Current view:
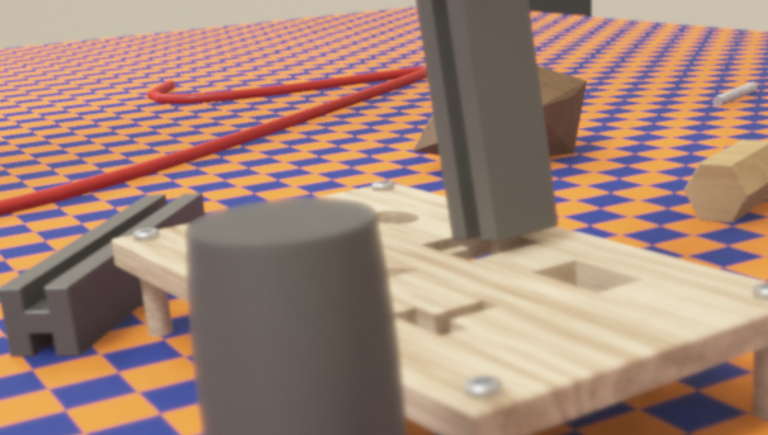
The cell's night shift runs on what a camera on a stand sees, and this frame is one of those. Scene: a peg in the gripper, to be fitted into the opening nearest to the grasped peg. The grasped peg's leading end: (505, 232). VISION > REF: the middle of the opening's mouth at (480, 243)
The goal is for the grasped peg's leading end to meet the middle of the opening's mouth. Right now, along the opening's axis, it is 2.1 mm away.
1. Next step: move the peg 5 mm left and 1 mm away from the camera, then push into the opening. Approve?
No. Tilt the peg's tail end 5° right and 6° toward the camera, pivoting on its bottom. Then make that move, and slide it straight in.
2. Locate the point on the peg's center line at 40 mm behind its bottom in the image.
(474, 21)
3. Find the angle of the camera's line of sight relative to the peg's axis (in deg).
82°
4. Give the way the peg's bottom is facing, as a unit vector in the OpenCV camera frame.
[0.14, 0.97, 0.21]
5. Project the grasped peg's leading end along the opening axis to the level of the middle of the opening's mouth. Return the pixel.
(505, 243)
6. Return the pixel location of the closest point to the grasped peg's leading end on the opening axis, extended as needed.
(479, 233)
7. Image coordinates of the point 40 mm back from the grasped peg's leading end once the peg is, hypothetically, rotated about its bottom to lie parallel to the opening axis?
(492, 20)
